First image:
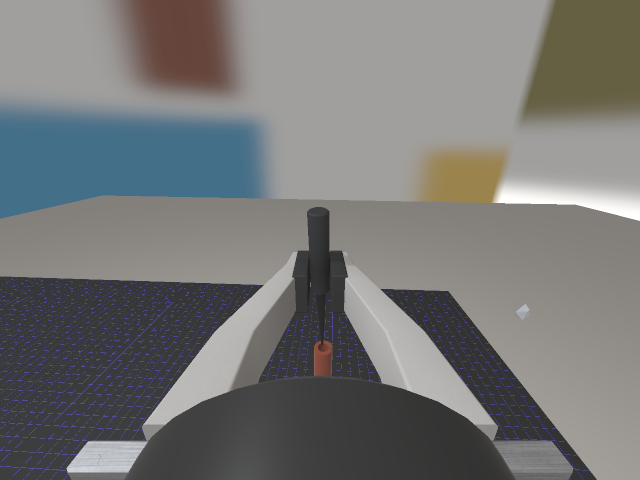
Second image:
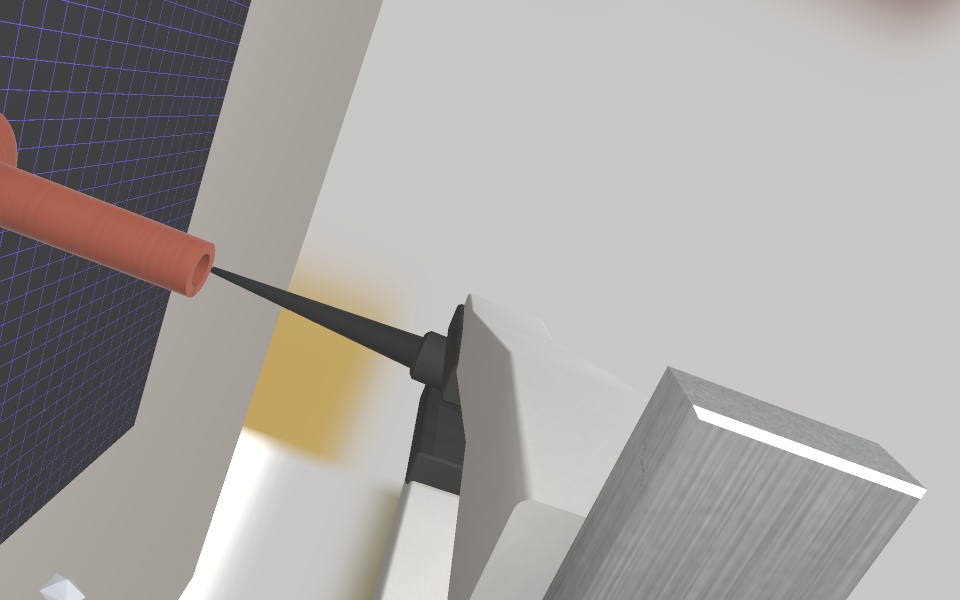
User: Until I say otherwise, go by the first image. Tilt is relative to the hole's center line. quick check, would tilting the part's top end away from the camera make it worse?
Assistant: no
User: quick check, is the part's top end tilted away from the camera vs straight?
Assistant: no
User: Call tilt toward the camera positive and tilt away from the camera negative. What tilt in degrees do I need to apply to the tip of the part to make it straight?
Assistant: +8°
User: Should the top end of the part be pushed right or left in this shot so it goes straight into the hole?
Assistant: Right.
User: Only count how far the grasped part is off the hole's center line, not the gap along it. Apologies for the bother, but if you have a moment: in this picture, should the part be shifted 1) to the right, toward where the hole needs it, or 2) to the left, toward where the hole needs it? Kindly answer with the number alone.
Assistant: 1
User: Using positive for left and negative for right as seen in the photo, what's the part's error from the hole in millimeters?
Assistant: +1 mm
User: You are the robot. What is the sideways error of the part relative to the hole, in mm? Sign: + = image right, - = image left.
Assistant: -1 mm
